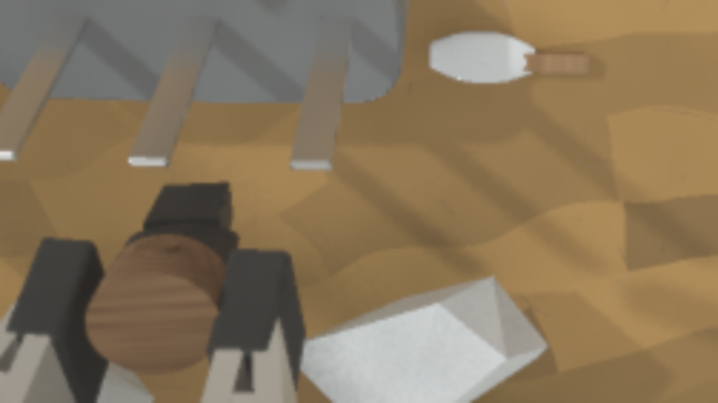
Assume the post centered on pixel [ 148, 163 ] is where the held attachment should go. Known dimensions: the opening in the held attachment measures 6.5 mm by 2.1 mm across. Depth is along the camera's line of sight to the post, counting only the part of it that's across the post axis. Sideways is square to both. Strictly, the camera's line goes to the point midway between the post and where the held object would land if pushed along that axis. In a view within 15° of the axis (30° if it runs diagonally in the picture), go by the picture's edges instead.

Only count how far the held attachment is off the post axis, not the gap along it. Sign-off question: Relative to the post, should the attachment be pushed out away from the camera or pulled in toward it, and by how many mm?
In toward the camera, 2.0 mm
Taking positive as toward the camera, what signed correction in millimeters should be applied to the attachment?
+2.0 mm
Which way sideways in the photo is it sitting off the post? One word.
right
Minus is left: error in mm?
8.7 mm
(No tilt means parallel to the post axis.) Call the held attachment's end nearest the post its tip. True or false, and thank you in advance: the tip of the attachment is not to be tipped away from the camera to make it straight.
True
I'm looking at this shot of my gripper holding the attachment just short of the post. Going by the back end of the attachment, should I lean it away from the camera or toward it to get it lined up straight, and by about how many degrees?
Away from the camera, 27°
